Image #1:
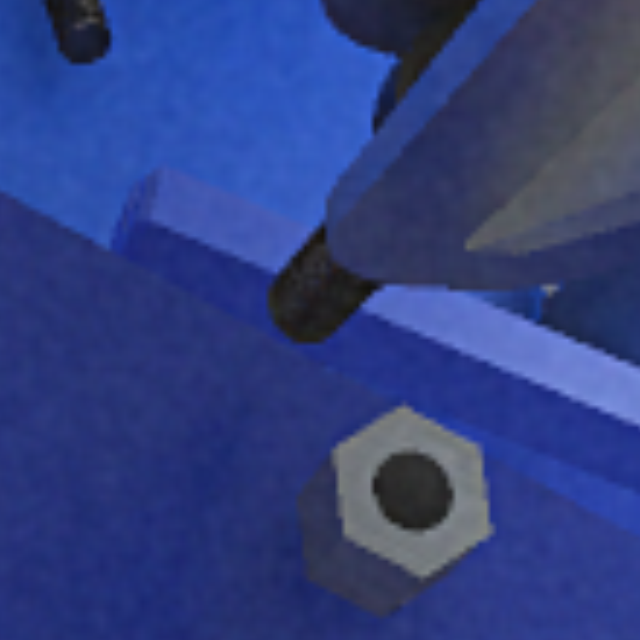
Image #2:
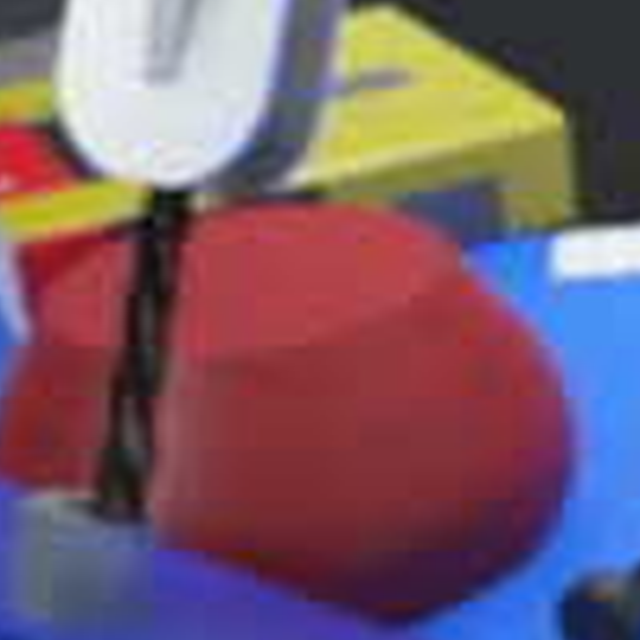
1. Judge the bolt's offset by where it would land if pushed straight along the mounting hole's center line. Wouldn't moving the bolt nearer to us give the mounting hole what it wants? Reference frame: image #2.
No
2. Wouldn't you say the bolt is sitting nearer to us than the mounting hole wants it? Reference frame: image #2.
Yes
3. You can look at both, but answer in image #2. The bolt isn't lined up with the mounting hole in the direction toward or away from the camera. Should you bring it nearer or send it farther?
Farther
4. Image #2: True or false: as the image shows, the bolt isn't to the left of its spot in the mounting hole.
True
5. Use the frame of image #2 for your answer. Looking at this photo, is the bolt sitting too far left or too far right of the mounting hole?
It's sitting too far right.
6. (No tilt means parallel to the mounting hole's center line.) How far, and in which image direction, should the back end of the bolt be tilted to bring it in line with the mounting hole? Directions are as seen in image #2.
3° to the left
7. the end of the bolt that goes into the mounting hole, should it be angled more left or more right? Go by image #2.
right
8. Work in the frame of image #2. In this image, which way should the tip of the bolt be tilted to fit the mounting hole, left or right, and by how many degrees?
Right, 3 degrees
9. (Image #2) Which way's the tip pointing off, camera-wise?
Toward the camera.
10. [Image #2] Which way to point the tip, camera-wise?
Away from the camera.
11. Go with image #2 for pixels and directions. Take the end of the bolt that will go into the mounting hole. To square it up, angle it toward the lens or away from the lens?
Away from the lens
